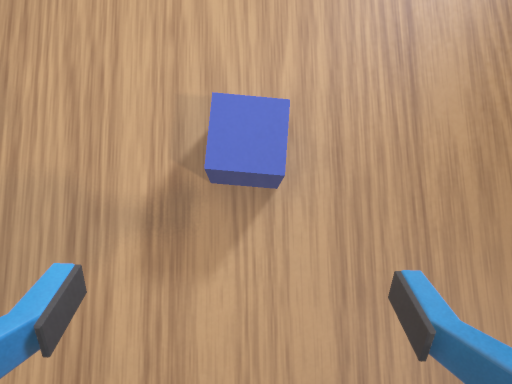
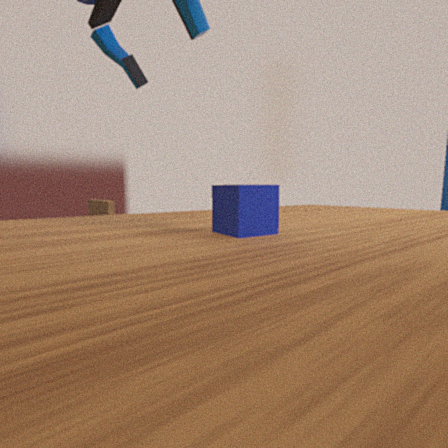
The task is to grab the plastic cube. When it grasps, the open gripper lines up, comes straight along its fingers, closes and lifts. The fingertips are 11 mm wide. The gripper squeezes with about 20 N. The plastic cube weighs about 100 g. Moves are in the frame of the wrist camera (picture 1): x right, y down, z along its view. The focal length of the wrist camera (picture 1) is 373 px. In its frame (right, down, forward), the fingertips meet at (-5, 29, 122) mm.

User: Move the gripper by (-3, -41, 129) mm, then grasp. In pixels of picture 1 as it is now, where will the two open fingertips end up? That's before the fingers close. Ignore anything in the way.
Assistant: (169, 171) and (318, 176)

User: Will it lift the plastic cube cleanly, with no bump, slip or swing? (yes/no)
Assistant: yes

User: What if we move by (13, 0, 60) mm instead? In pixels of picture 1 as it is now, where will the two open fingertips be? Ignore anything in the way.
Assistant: (169, 249) and (373, 253)

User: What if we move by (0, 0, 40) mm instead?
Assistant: (127, 256) and (357, 261)
